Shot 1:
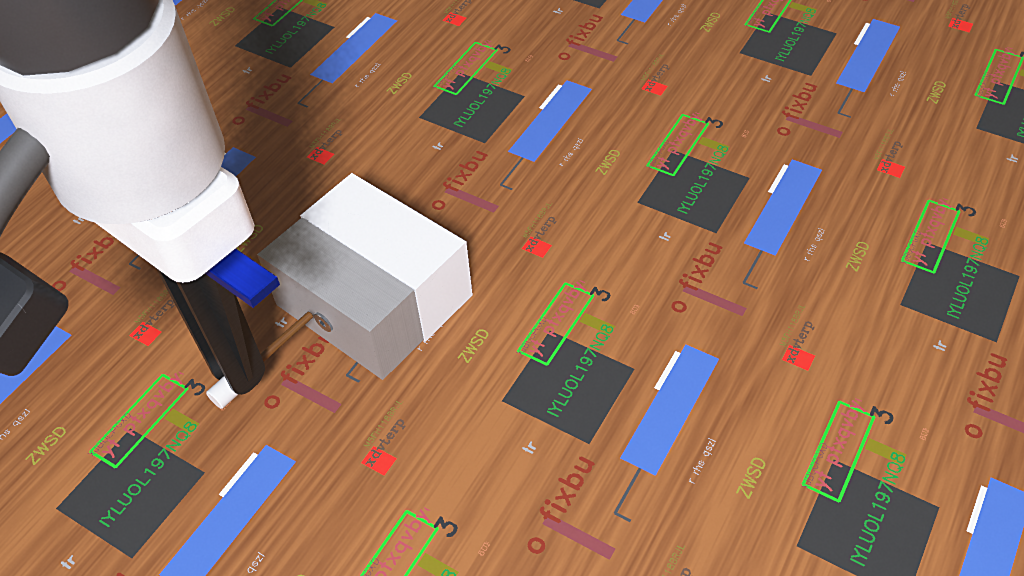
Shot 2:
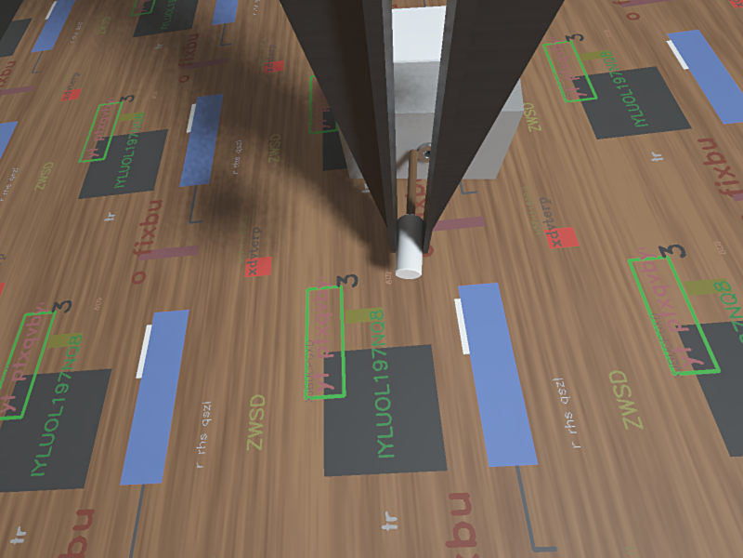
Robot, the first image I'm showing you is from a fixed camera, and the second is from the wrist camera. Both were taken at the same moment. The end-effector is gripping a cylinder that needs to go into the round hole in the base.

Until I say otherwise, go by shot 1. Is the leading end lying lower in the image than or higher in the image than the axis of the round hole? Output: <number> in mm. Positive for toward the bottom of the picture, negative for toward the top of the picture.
-7.5
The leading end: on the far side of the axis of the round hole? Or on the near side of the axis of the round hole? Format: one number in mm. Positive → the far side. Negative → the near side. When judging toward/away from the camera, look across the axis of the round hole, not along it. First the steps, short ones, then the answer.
Shot 1: leading end at (310, 314), round hole at (322, 323)
Shot 2: leading end at (413, 151), round hole at (428, 154)
Let g be the gap along the axis, d the offset away from shot 1's camera, and s the offset downward in shot 1
s ≈ -7.5 mm
In shot 1 it looks 0.9 mm out along the axis: 0.95 g + 0.31 d = 0.9
In shot 2 it looks -7.5 mm across the axis (right is positive): -0.61 d + 0.79 s = -7.5
Solving: g = 0.1 mm, d = 2.6 mm
So: 2.6
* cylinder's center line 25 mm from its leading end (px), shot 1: (275, 345)
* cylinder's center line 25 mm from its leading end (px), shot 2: (411, 193)
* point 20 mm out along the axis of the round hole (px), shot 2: (427, 187)
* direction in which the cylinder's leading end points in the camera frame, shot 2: [0.08, -0.93, 0.35]
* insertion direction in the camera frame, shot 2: [0.08, -0.93, 0.35]
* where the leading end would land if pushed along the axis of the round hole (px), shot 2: (413, 151)
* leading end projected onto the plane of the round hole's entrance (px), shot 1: (311, 313)
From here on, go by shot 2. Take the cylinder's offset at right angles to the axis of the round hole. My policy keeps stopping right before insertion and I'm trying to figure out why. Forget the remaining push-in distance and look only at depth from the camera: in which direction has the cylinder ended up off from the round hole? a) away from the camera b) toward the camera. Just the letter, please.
b
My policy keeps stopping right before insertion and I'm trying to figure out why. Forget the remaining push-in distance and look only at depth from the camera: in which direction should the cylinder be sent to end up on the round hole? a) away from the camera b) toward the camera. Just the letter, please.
a
